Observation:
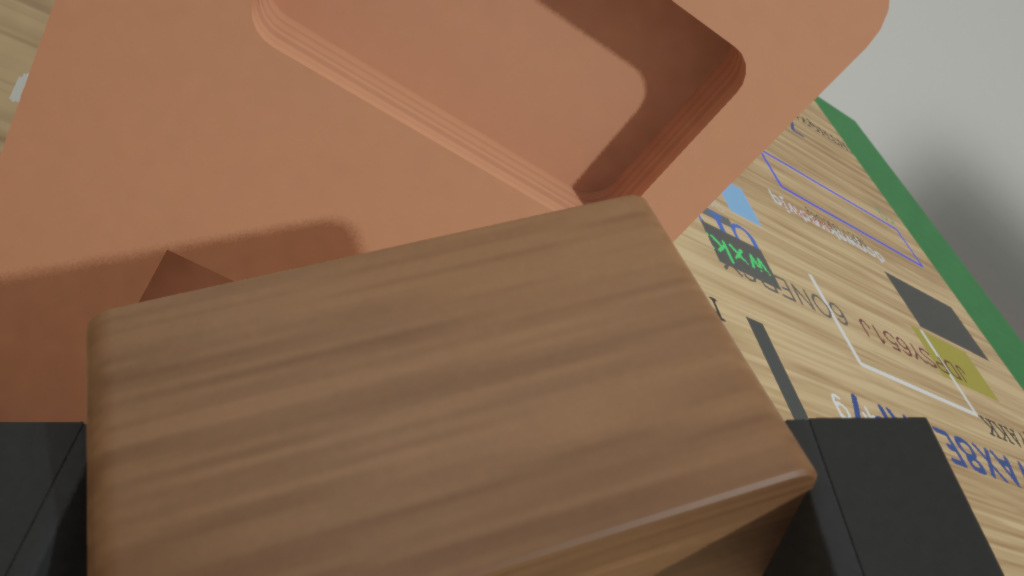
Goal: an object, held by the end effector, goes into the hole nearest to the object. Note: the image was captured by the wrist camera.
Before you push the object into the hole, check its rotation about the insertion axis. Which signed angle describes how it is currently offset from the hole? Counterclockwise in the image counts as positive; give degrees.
+35.1°

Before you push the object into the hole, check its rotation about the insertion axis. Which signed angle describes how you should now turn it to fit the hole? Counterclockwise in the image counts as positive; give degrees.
-35.1°

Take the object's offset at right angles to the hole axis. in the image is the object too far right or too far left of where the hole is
too far left

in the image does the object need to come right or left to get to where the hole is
right

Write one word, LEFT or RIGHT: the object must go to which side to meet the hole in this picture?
RIGHT

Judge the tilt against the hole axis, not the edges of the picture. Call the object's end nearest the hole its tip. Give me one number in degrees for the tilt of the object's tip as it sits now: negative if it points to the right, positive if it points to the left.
+19.5°

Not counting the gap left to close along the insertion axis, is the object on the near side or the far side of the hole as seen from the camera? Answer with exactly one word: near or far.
far

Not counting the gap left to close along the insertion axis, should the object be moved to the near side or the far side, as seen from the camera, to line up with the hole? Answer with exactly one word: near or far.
near

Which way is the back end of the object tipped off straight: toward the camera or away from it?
The back end is tipped away from the camera.
